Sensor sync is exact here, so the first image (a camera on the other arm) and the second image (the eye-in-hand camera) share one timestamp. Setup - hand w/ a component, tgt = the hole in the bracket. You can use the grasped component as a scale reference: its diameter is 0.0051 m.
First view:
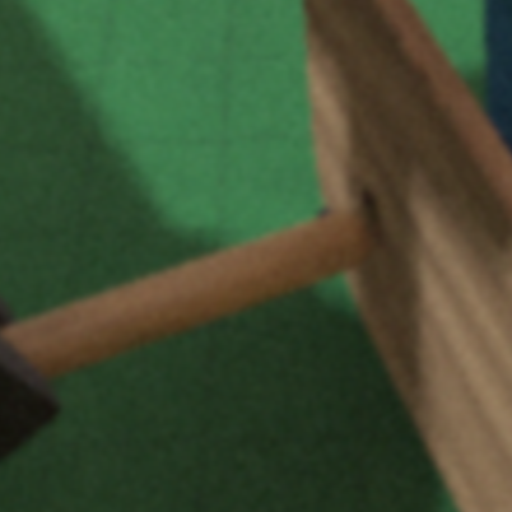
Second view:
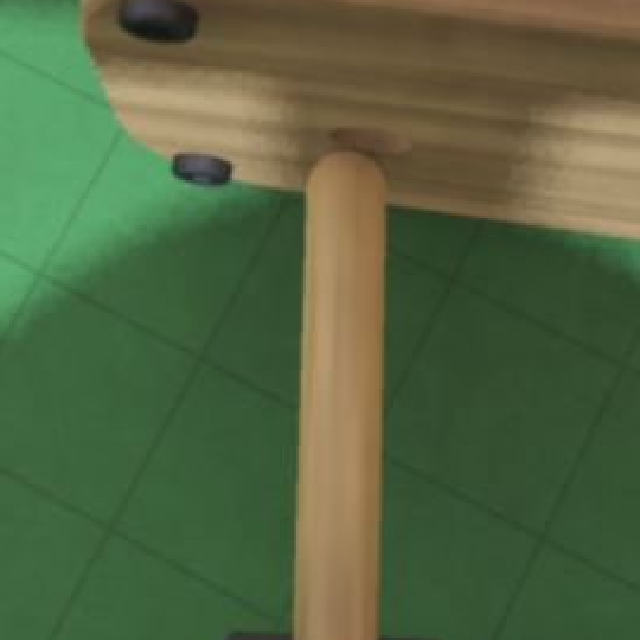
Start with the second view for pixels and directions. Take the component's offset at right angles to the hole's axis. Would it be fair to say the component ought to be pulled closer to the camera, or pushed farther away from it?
pulled

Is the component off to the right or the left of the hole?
It's off to the left.

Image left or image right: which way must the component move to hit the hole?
Image right

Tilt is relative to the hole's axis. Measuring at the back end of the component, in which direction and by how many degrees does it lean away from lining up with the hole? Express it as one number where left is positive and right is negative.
-7°
